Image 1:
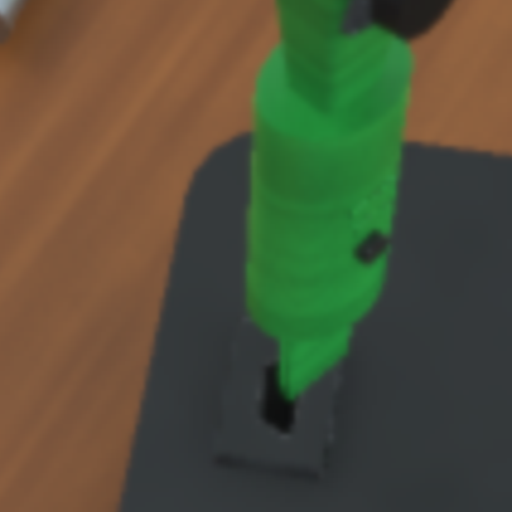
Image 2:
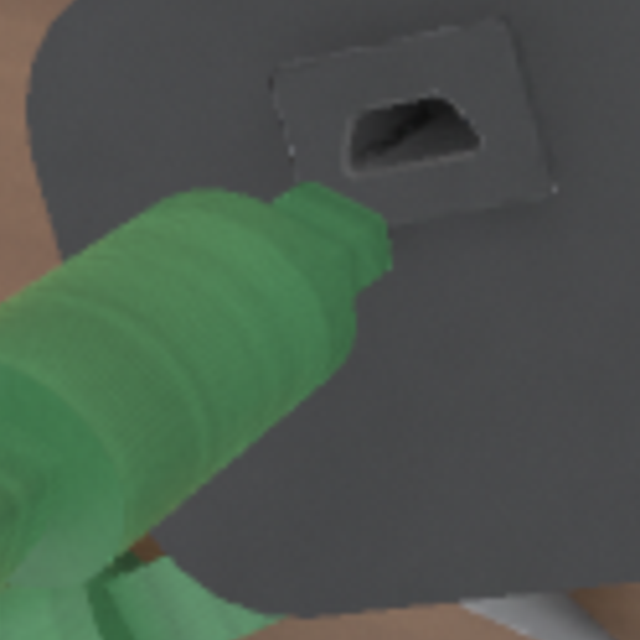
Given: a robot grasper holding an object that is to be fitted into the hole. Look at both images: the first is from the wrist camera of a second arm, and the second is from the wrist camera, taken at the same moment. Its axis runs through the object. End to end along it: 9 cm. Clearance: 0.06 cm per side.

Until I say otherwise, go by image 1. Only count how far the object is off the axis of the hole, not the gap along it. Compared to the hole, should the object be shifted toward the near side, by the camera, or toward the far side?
Toward the far side, 2 mm.
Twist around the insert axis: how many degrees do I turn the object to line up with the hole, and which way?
37°, counterclockwise
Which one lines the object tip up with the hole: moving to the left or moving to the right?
Left
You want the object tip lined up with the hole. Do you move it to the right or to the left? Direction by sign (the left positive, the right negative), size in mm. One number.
+3
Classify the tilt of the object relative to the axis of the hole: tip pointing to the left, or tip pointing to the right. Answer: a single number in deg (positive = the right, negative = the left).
0
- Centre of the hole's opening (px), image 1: [279, 391]
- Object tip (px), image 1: [307, 368]
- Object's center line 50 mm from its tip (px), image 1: [334, 71]
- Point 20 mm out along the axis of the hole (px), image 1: [286, 292]
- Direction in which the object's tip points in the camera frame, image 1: [0.02, 0.46, 0.89]
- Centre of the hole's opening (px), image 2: [405, 134]
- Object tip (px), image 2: [340, 217]
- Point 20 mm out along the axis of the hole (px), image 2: [294, 212]
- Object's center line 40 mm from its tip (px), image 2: [73, 413]
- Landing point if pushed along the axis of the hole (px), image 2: [389, 181]
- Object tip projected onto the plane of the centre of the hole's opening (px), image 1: [303, 412]
